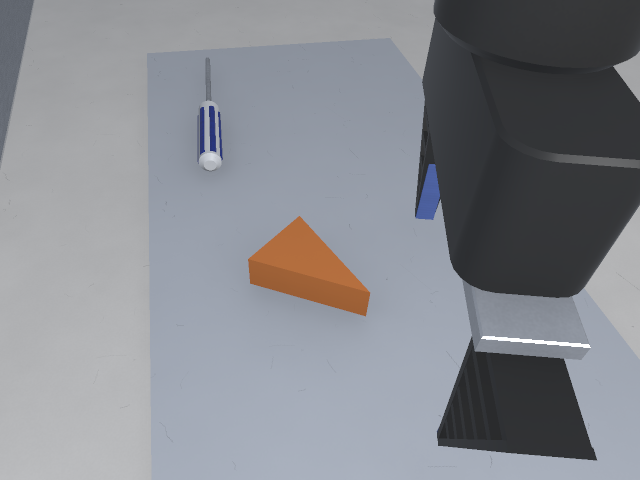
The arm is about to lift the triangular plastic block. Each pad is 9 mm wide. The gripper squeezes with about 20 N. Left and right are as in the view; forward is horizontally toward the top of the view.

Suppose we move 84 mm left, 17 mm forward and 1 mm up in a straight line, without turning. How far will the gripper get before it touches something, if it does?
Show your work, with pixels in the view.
Path of the gripper's tip: (434, 306) to (237, 269)
Height above the table: 20 mm to 21 mm
Nothing is in the way.
Answer: All the way
